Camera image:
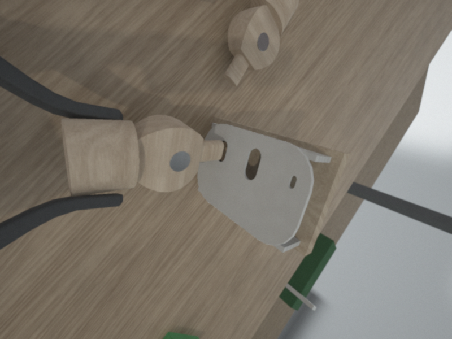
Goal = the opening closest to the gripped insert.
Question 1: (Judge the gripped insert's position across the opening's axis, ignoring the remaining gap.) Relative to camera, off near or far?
Near

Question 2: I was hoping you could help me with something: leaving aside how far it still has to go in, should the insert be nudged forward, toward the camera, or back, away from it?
back

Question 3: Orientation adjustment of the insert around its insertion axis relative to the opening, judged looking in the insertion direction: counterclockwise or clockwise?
counterclockwise

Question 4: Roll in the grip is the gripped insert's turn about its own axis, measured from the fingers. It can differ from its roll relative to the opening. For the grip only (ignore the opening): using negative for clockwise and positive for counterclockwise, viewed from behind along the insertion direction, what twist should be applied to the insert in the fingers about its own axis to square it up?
28°

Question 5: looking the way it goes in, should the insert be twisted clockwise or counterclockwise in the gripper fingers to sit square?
counterclockwise

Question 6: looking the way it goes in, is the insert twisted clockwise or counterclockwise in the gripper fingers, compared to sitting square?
clockwise

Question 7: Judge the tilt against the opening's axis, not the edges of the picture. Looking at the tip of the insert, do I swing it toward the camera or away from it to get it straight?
Away

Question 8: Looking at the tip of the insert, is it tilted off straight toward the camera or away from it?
Toward

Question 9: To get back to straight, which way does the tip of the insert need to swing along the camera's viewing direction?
Away from the camera

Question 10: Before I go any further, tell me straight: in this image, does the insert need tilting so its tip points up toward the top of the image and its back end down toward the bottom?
No

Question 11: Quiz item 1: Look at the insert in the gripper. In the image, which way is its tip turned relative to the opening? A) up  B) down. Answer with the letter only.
A
